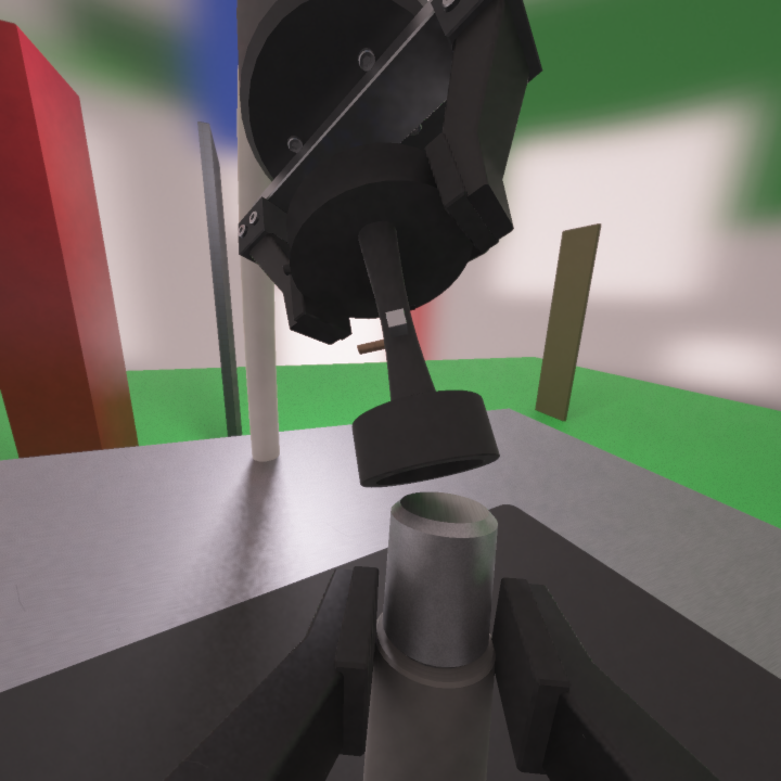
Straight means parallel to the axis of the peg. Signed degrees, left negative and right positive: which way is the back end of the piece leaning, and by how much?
-18°
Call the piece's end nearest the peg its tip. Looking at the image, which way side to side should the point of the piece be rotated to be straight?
Left
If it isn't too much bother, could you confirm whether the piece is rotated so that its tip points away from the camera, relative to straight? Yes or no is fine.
No
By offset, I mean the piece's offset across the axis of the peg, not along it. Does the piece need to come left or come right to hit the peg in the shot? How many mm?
Right, 3.6 mm
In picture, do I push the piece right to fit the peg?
Yes
